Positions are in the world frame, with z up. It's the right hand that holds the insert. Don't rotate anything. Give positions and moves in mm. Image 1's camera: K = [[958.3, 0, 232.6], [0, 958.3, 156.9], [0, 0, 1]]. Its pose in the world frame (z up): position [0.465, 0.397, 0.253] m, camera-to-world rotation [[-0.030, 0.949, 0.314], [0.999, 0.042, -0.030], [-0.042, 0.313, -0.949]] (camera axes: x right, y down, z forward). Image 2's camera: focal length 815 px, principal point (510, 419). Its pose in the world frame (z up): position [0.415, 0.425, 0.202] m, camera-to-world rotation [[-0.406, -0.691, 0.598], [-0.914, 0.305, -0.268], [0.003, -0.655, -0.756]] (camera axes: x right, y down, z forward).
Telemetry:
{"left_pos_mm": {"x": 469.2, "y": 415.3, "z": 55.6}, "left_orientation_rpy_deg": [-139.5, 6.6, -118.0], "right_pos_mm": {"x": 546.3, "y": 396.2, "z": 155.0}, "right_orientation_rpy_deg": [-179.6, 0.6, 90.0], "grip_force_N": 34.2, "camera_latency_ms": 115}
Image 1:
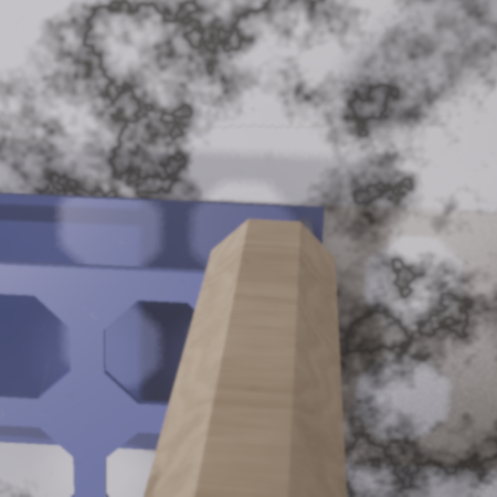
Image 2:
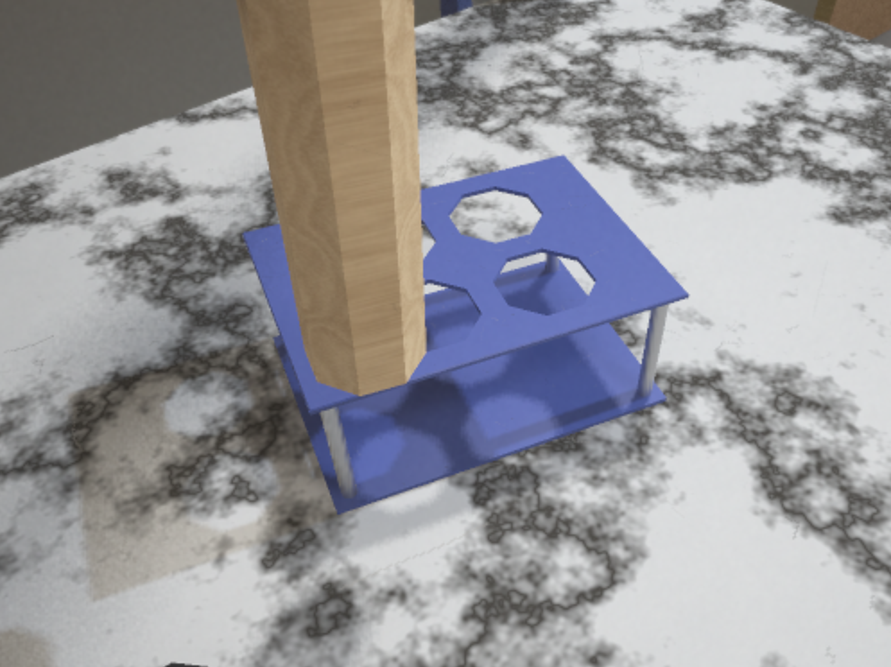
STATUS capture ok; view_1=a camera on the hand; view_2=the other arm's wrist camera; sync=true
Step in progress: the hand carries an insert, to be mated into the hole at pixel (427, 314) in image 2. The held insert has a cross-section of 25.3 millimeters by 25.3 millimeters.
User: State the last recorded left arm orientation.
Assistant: [-139.5, 6.6, -118.0]
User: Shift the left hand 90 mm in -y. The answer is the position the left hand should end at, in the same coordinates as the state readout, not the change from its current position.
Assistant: {"x": 469.2, "y": 325.3, "z": 55.6}
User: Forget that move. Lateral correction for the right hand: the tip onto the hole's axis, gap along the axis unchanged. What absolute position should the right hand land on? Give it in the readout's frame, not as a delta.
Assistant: {"x": 580.2, "y": 370.8, "z": 155.0}
